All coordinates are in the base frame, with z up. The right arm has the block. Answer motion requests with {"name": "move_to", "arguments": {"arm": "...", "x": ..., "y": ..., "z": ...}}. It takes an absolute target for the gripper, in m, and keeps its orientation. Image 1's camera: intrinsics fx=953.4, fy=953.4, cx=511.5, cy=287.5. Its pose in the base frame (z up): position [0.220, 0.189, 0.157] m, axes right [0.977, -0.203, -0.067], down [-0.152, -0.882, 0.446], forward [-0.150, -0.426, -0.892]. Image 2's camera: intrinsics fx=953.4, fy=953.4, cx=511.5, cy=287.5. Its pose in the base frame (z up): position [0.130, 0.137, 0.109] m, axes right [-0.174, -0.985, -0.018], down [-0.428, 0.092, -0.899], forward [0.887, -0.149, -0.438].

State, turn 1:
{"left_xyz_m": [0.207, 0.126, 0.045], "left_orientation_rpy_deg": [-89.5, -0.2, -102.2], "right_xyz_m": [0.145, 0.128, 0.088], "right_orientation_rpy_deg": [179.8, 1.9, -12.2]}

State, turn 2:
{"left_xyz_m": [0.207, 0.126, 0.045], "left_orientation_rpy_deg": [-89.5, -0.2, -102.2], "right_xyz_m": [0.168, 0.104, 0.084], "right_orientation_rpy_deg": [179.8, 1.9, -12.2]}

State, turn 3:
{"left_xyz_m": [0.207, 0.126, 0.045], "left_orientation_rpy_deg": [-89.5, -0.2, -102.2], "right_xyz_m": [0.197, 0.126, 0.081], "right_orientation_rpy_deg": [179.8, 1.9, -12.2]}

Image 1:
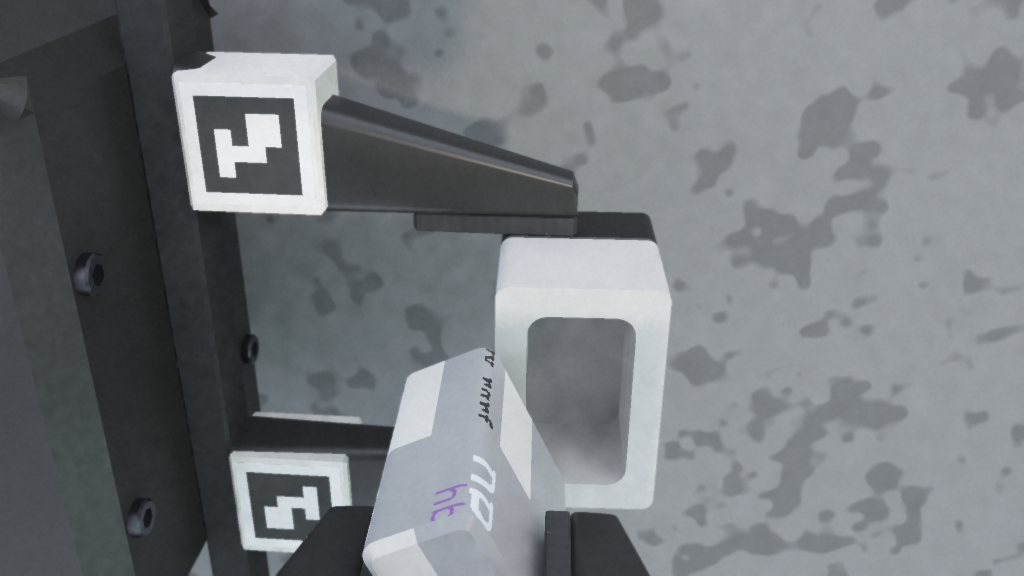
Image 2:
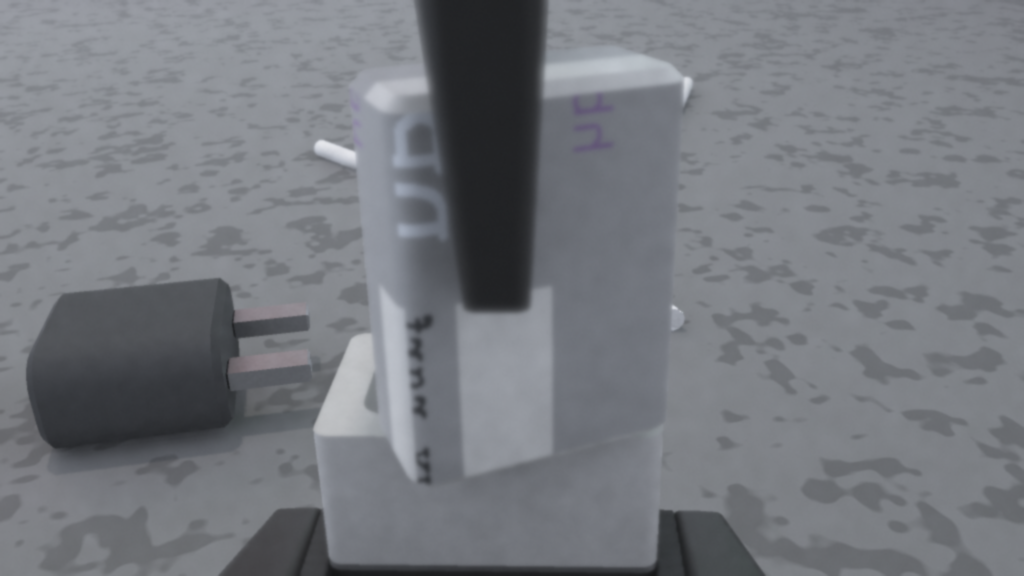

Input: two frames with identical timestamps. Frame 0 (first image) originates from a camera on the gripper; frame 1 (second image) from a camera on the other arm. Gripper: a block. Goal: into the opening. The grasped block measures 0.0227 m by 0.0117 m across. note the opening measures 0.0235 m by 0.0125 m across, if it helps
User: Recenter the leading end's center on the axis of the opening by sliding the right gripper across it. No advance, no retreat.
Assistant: {"name": "move_to", "arguments": {"arm": "right", "x": 0.208, "y": 0.127, "z": 0.081}}
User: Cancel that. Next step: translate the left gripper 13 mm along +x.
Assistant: {"name": "move_to", "arguments": {"arm": "left", "x": 0.220, "y": 0.126, "z": 0.045}}
